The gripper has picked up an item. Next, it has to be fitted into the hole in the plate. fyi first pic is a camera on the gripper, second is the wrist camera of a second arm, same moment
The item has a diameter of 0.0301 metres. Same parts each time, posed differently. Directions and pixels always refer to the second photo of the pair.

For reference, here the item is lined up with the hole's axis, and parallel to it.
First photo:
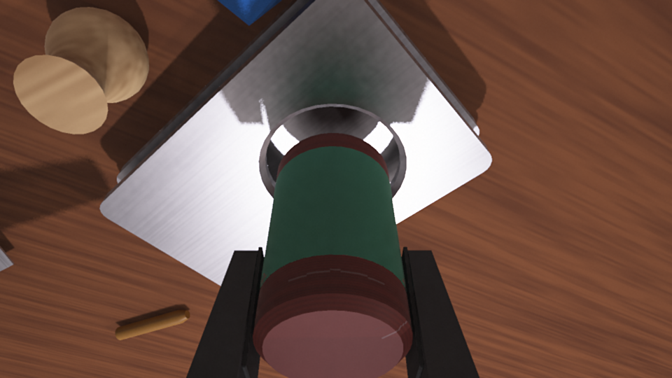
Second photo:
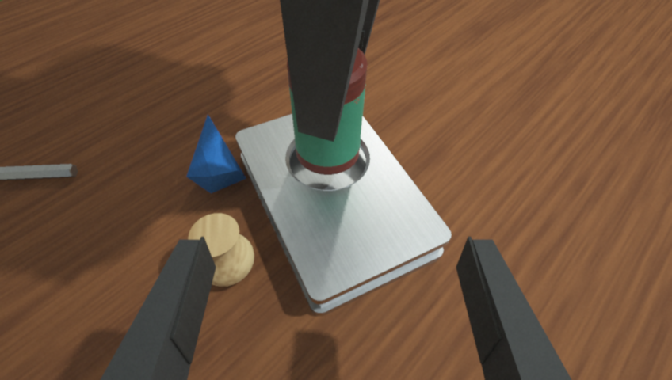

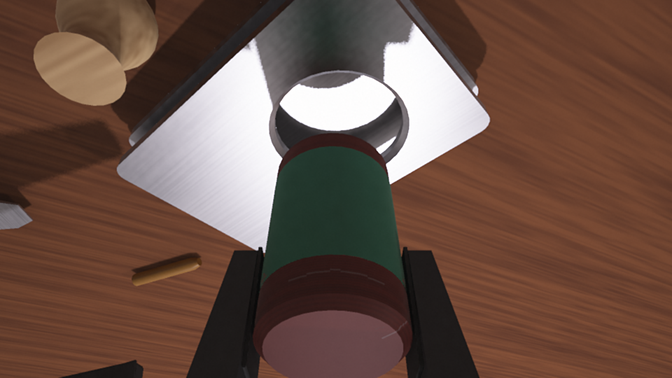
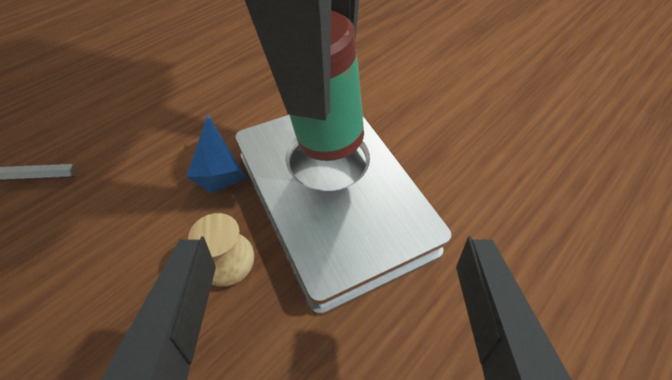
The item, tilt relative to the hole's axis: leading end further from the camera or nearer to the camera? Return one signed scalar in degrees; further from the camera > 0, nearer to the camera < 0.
-0.9

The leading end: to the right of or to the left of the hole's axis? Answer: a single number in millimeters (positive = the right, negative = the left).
1.7
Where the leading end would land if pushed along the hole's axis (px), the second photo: [331, 160]
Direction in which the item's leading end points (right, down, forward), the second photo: [0.13, 0.60, 0.79]

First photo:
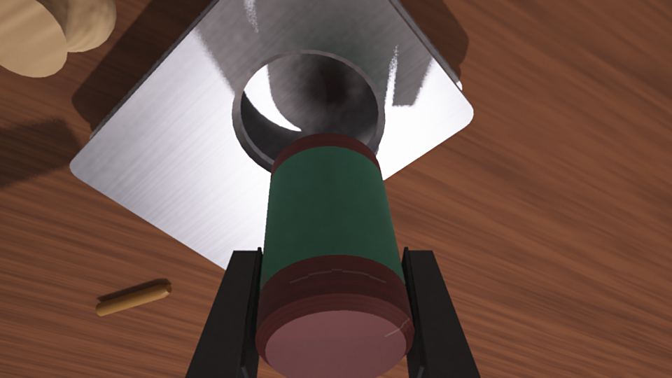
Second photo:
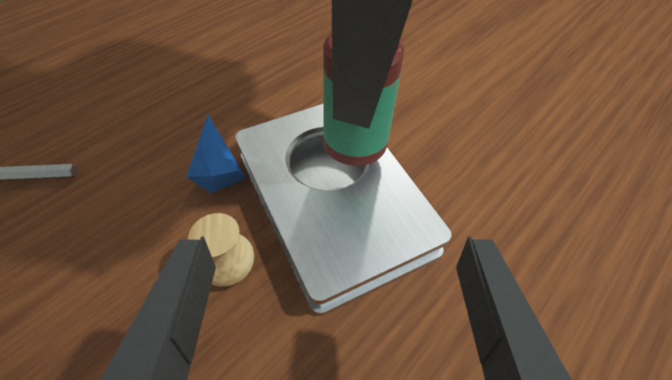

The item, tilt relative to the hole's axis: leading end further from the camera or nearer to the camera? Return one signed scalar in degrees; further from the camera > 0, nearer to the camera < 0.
-2.6

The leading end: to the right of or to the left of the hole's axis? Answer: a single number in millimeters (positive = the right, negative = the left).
12.8
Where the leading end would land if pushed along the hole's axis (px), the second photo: [354, 154]
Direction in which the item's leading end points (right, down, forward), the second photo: [-0.03, 0.63, 0.78]
